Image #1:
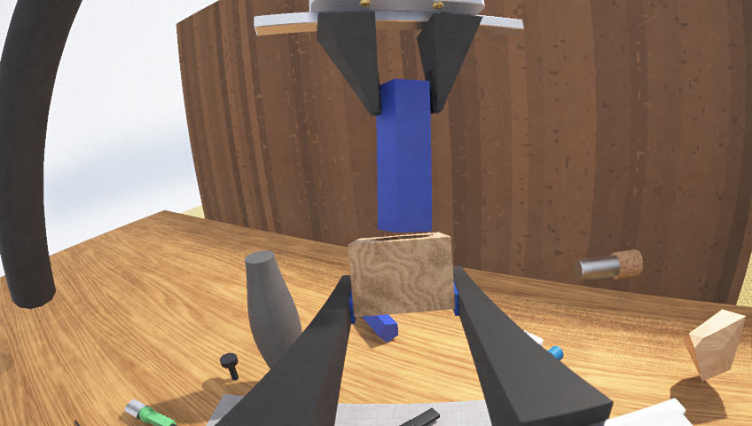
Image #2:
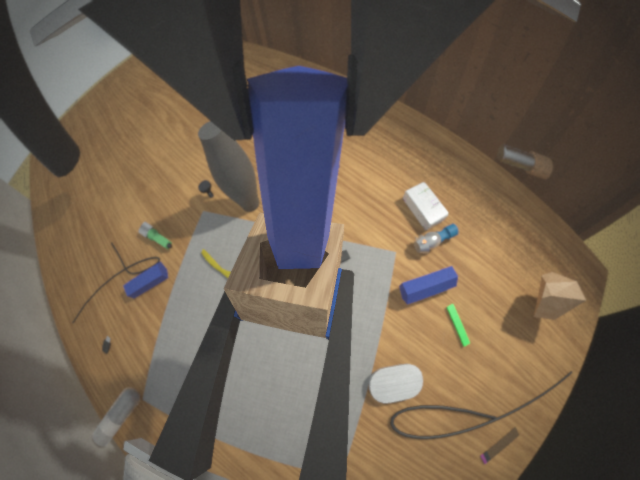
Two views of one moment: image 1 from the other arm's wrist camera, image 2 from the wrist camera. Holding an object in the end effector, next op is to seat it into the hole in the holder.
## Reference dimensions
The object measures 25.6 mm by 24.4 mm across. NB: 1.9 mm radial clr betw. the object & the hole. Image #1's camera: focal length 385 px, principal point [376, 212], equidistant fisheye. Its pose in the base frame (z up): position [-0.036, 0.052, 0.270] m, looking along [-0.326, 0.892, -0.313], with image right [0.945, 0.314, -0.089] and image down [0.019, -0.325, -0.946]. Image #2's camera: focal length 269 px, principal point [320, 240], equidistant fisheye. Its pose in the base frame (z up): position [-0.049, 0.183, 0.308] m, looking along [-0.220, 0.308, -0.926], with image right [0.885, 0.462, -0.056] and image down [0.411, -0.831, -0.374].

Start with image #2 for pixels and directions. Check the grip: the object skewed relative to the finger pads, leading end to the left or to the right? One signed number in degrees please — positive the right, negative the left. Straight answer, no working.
-4
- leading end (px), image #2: [298, 245]
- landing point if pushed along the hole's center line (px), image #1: [407, 236]

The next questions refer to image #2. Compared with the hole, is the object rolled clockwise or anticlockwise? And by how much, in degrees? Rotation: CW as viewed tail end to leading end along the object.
16 deg anticlockwise

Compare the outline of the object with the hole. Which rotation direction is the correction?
Clockwise
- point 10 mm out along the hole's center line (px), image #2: [288, 241]
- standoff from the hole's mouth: 3.4 mm

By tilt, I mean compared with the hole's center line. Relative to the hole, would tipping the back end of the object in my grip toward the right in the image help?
No

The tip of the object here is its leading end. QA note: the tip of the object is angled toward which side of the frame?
Left
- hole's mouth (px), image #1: [402, 237]
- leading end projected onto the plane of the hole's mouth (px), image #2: [299, 250]
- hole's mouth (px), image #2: [290, 257]
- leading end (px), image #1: [407, 229]
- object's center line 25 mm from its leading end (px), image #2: [298, 202]
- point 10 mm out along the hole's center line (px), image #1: [400, 215]

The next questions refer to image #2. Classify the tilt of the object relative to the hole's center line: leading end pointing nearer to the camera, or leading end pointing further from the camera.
further

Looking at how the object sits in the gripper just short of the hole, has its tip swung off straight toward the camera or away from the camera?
Its tip has swung 6° away from the camera.
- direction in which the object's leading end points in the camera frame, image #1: [0.01, 1.00, 0.07]

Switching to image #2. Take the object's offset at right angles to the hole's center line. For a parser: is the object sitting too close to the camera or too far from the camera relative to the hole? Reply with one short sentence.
It is too far from the camera.

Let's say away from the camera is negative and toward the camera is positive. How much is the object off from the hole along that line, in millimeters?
-3.1 mm

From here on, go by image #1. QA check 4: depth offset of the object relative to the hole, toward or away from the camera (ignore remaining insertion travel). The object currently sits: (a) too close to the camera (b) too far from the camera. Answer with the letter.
b

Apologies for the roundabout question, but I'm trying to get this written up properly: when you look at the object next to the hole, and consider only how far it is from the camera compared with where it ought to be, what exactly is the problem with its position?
It's too far from the camera
